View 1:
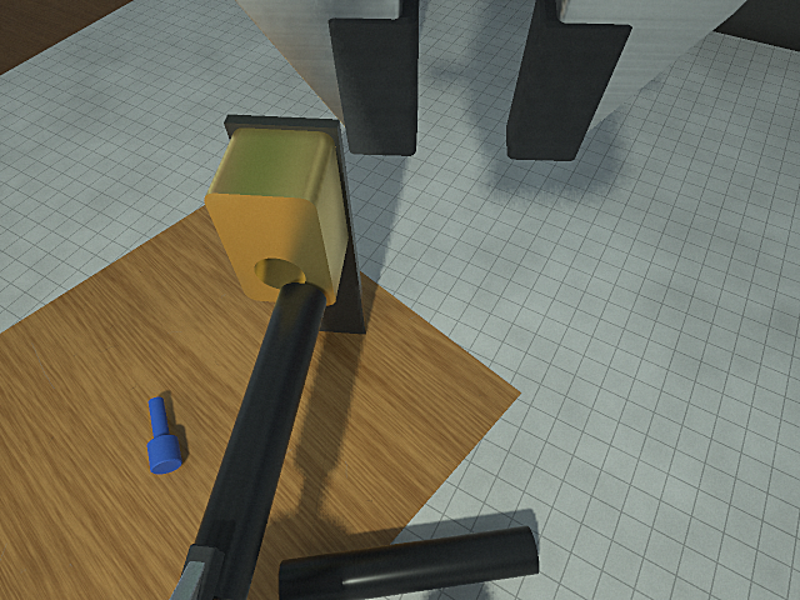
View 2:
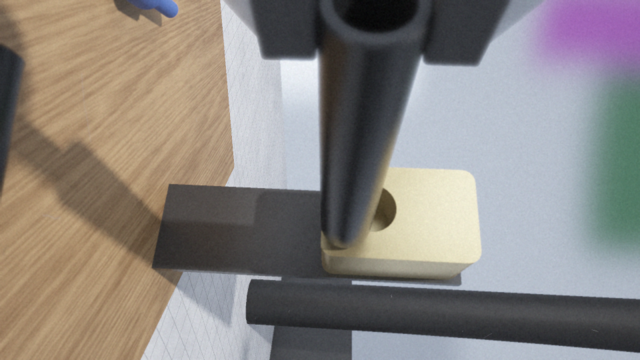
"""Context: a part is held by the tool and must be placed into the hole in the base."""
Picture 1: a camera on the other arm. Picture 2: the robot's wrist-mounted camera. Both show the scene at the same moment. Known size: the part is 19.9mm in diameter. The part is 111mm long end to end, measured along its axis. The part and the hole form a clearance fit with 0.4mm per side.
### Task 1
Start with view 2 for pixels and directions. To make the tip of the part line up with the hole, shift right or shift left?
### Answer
right
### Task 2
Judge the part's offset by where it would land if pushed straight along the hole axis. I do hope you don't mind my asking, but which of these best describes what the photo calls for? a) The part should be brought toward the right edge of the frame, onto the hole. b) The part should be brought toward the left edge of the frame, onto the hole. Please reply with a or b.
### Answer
a
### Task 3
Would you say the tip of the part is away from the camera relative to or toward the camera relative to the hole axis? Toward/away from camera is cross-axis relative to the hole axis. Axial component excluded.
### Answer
toward
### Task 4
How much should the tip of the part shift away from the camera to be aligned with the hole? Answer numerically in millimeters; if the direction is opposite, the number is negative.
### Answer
10
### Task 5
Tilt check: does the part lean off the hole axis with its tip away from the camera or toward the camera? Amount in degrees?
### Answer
toward, 2 degrees
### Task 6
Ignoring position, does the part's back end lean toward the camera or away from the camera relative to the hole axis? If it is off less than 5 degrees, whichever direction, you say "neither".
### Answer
neither
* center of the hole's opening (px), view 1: (279, 274)
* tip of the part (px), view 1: (303, 297)
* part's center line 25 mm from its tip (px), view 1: (287, 349)
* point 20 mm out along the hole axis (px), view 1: (267, 315)
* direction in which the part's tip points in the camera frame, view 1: [0.14, -0.81, 0.58]
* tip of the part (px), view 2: (345, 223)
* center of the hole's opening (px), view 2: (371, 207)
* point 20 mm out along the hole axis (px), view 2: (376, 189)
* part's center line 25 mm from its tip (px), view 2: (349, 199)
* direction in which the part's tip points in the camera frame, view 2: [0.01, 0.43, 0.90]
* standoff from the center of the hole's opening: 3 mm
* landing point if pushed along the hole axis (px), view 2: (345, 226)
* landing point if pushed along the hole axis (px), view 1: (304, 291)
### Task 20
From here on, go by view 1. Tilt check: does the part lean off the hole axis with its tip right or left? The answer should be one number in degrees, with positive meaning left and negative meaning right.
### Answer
-2
